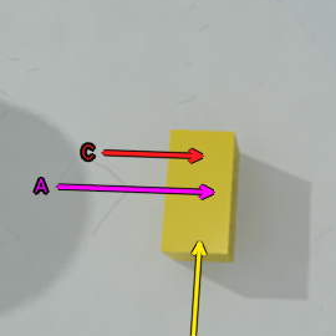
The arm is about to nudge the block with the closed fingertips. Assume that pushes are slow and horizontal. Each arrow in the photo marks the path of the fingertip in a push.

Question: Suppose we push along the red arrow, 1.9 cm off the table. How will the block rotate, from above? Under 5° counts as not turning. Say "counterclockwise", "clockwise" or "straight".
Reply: clockwise
